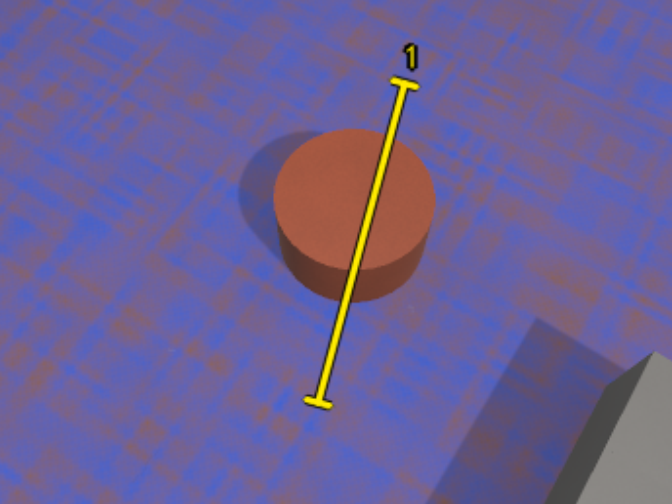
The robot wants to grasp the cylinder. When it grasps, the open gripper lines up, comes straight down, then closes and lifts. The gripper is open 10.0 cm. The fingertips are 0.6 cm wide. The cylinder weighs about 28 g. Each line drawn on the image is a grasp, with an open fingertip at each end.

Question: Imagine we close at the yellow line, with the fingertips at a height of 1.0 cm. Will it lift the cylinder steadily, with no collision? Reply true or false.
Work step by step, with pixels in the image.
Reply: Open fingertips: [318, 402] and [404, 83]
Way in: clear.
The fingers overlap it by 1.2 cm from their tips.
Width at the pads: 4.1 cm
Once gripped, the pads press on it about 10° from head-on.
Weight: about 28 g
Center of mass: [353, 216], 0.4 cm horizontally from the middle of where it's gripped
The pads can hold that.
Answer: true
